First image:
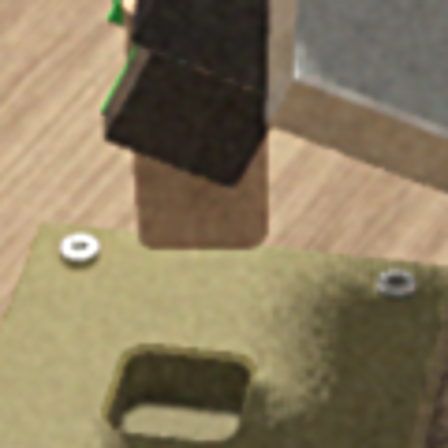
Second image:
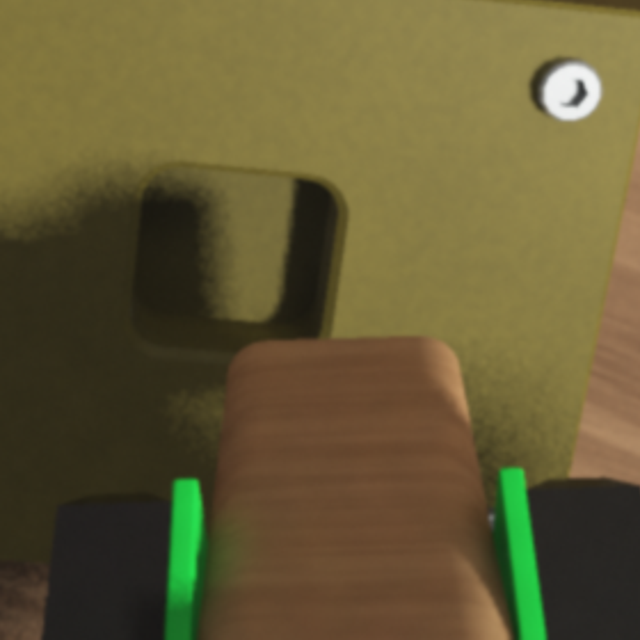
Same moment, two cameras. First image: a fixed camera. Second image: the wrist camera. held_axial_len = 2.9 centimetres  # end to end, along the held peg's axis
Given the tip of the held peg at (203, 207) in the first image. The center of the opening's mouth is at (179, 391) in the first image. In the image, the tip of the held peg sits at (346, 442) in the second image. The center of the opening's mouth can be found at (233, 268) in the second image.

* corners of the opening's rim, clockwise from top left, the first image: (129, 344), (255, 358), (230, 439), (101, 424)
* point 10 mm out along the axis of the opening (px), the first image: (176, 312)
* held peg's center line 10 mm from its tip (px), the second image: (350, 547)
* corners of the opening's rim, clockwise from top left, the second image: (145, 167), (343, 186), (318, 364), (126, 347)
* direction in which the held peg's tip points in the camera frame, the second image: [0.01, -0.29, 0.96]
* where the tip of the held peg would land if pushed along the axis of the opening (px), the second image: (320, 299)
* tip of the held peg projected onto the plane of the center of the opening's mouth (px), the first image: (208, 356)
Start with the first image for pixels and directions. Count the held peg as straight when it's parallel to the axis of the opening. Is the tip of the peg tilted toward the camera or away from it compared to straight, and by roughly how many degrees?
Away from the camera, 4°
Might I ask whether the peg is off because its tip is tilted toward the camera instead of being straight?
No
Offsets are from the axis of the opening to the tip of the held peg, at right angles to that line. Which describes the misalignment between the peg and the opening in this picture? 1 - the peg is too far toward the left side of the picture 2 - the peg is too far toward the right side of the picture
2
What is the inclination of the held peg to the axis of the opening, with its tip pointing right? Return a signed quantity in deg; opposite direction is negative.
1
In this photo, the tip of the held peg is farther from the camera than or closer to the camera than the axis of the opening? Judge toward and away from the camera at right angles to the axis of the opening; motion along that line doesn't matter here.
farther
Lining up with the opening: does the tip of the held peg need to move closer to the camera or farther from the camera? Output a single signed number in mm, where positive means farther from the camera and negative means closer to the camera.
-5.6
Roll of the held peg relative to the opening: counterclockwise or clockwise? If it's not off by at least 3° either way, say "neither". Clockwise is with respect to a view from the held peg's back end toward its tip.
counterclockwise
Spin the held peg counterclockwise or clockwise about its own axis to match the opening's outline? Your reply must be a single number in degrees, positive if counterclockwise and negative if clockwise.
-10
